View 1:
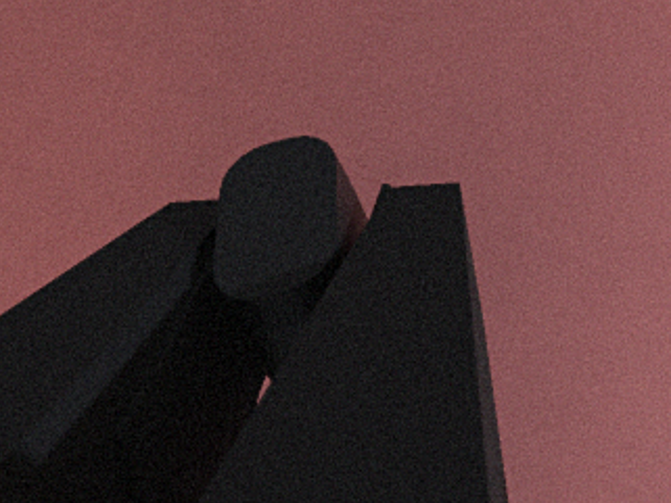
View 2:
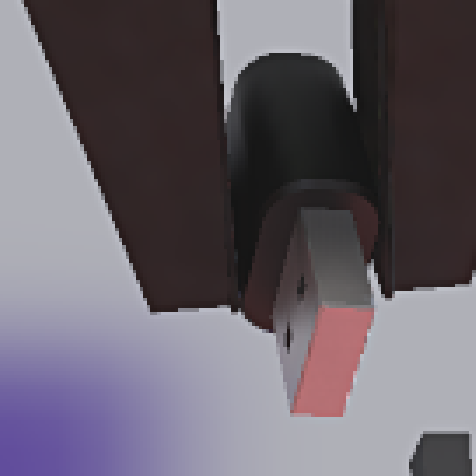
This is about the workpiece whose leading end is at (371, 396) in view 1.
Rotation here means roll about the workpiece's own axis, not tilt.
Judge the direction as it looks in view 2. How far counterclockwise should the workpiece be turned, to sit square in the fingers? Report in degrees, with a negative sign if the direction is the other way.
13
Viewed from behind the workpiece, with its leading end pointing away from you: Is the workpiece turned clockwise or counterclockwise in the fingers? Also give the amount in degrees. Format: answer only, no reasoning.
Counterclockwise, 13°
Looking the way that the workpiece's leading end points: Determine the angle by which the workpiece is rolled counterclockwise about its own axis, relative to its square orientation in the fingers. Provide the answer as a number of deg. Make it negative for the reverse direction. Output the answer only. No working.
13
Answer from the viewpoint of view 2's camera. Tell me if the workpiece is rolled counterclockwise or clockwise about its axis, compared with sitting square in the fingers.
Clockwise
